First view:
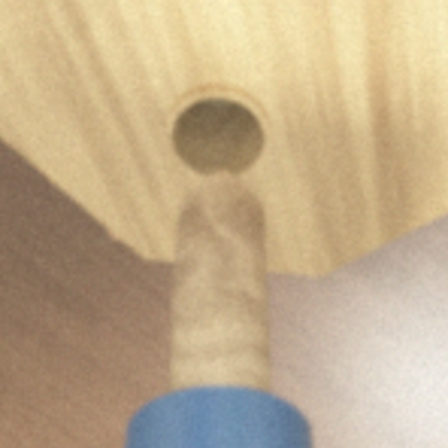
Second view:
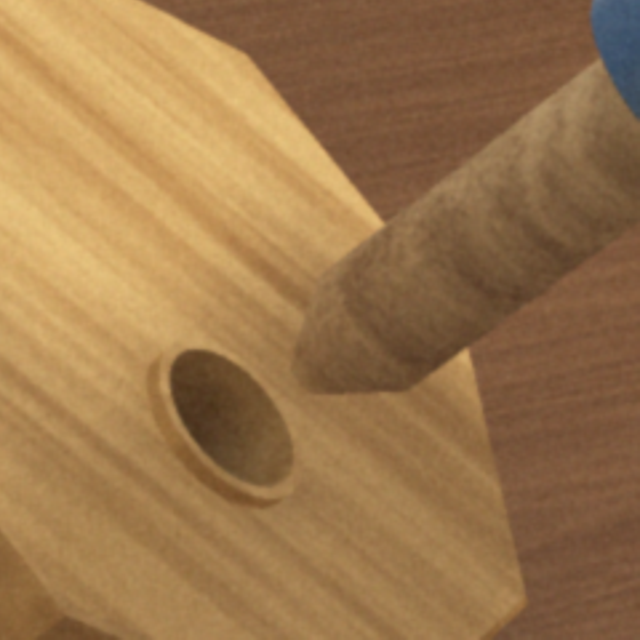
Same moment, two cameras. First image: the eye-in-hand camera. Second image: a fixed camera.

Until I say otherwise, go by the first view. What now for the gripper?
Move the gripped peg 1.6 mm closer to the camera. Then slide it straight in.
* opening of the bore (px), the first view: (218, 139)
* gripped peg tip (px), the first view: (221, 182)
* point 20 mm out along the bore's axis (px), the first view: (217, 207)
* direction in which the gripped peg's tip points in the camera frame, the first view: [-0.03, -0.82, 0.57]
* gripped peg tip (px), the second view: (308, 374)
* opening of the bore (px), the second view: (231, 417)
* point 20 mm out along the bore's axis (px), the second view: (352, 322)
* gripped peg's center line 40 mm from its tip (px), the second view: (569, 178)
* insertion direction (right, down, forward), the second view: [-0.55, 0.59, 0.59]
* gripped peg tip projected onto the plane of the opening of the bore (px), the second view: (243, 425)
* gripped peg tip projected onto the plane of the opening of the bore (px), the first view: (221, 146)
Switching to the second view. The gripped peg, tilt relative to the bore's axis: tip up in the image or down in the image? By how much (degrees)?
up, 1°
